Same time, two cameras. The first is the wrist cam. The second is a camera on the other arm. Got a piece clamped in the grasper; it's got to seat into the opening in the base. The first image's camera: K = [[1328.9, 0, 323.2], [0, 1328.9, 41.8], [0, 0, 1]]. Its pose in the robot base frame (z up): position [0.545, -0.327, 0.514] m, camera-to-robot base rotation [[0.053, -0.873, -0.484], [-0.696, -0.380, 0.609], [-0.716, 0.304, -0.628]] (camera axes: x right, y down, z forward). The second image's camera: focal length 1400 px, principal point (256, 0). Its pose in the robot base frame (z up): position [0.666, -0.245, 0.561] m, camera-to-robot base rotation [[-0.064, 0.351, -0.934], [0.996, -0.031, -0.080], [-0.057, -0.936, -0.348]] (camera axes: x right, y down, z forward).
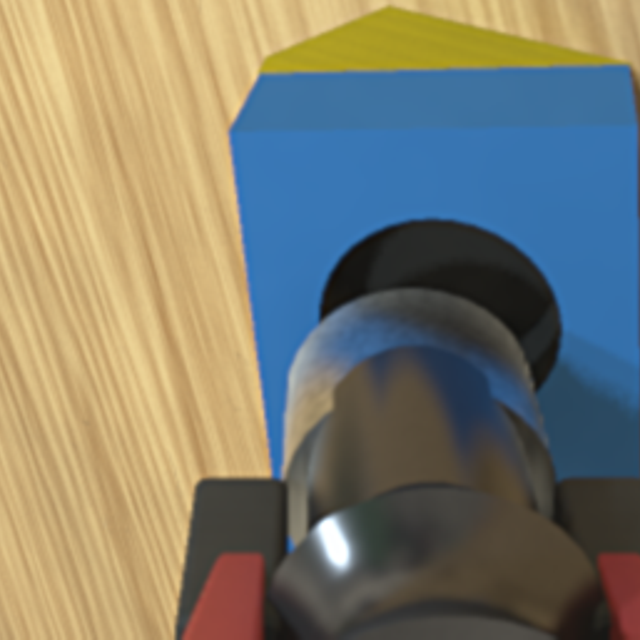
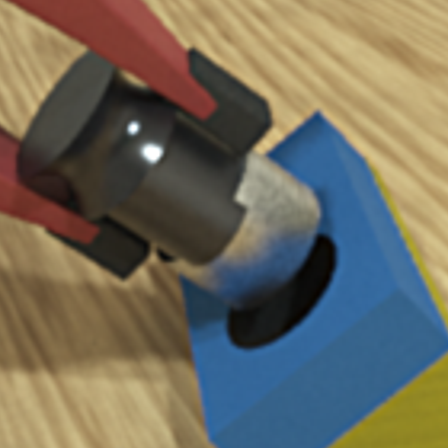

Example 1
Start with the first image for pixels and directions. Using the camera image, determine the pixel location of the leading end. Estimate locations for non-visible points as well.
(408, 391)
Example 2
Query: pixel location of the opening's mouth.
(438, 326)
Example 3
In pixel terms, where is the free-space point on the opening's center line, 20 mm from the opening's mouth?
(421, 448)
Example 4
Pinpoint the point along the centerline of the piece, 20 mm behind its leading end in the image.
(422, 519)
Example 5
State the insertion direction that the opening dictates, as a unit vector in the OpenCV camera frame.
[0.16, -0.36, 0.92]
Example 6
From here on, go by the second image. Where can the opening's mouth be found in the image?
(281, 289)
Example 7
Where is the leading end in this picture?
(273, 249)
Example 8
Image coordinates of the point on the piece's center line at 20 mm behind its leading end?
(188, 191)
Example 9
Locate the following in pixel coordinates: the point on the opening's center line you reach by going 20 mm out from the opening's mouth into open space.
(207, 218)
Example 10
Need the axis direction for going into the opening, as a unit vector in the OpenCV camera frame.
[0.64, 0.69, 0.35]
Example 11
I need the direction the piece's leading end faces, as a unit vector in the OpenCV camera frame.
[0.75, 0.57, 0.35]
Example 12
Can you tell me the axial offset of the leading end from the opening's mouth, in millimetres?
5
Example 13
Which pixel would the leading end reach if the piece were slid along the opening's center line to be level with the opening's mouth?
(289, 264)
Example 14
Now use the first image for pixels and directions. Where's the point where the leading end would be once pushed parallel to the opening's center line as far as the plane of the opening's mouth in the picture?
(412, 365)
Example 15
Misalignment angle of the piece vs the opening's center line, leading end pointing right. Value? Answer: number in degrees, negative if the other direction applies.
-9
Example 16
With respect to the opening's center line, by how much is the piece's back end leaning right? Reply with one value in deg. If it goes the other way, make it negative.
9
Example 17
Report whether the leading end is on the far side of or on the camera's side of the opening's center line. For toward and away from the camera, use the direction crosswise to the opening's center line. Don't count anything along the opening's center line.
Far side
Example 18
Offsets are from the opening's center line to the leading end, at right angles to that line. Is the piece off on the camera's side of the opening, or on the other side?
the other side
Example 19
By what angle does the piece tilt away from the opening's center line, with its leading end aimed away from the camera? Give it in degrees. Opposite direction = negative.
3
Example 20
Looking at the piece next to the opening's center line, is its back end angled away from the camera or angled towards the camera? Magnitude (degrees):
3° towards
